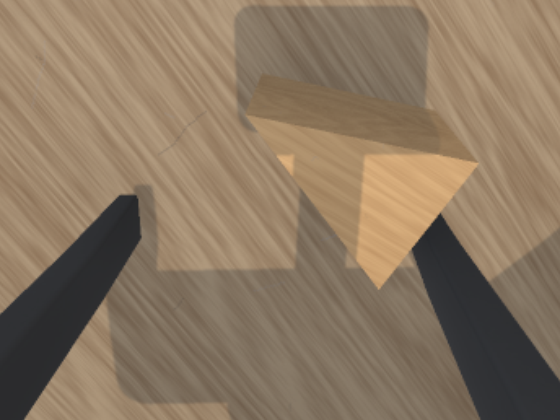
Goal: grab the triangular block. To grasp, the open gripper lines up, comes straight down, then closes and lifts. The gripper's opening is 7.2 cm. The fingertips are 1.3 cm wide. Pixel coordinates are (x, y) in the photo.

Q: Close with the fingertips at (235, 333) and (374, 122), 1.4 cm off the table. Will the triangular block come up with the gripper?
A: No
